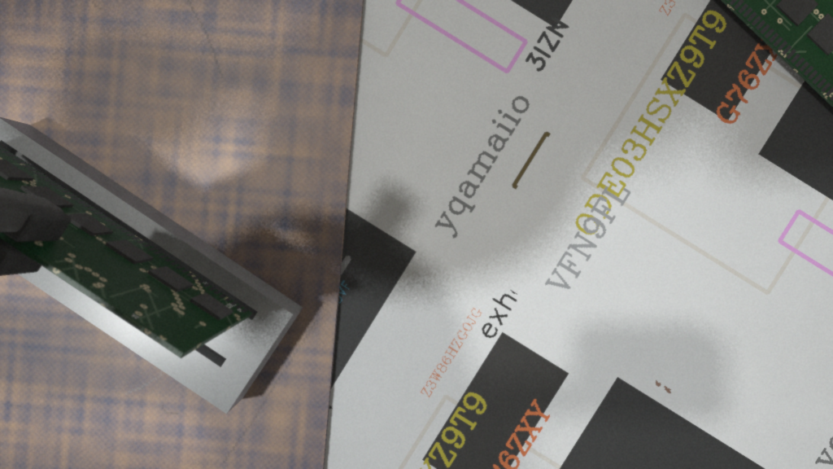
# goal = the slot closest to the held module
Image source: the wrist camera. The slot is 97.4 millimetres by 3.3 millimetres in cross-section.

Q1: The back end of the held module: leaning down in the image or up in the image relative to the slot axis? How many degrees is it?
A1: down, 3 degrees

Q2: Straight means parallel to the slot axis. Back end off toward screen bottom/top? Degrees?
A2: Toward screen bottom, 3°

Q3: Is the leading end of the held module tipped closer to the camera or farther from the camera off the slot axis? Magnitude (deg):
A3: closer, 2 degrees

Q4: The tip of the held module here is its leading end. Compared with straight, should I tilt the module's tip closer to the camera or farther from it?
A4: Farther from the camera.
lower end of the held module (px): [122, 229]
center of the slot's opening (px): [126, 230]
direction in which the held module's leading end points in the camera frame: [0.04, -0.06, 1.00]
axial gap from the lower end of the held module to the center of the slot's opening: 2.4 mm
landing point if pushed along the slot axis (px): [127, 229]
